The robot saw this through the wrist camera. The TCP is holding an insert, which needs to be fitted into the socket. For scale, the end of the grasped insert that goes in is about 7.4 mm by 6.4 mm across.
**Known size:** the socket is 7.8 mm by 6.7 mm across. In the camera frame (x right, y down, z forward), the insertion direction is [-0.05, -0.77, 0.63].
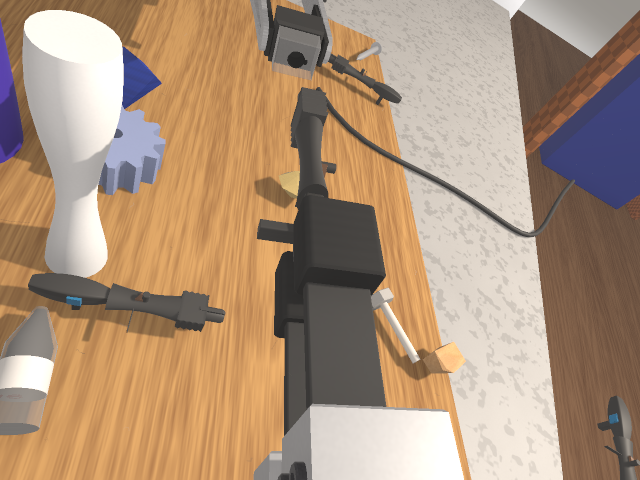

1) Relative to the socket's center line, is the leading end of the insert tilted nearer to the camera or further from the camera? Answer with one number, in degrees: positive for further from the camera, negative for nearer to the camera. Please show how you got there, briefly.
If it were straight, the insert would be seen about 32° from end-on
It's seen about 33° from end-on
Its back end leans 33 - 32 = 1° further from the camera, so its leading end points nearer to the camera
Answer: -1
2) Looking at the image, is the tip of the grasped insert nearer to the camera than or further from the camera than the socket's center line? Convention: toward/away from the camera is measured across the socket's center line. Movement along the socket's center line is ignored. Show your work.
Leading end at (307, 95), socket at (296, 60)
Gap along the axis ≈ 29.0 mm
Pushed straight in, it lands at (304, 52)
Its miss has a component of 7.7 px nearer to the camera
Scale that way ≈ 2.56 px/mm
Offset = 7.7 / 2.56 = 3.0 mm
Answer: Nearer
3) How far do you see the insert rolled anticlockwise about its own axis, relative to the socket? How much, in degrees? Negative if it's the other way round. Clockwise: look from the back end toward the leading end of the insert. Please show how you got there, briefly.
Across its leading end, its midline runs from (298, 93) to (315, 97)
Matched to the socket, that would run from (298, 93) to (315, 97)
So it's rolled about 0°
Answer: 0
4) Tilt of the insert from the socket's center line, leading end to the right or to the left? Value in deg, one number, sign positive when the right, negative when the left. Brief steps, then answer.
Leading end at (307, 95)
30 mm back along its center line: (310, 154)
If it were straight, that would be at (310, 153)
The difference has a component of 0.6 px to the left
At about 3.46 px/mm, that's 0.6 / 3.46 = 0.2 mm
Its back end leans asin(0.2 / 30) = 0° that way
Answer: 0
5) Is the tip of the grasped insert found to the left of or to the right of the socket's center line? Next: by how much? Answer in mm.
3.3 mm right
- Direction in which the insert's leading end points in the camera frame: [-0.05, -0.78, 0.62]
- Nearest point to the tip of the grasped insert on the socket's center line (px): (297, 103)
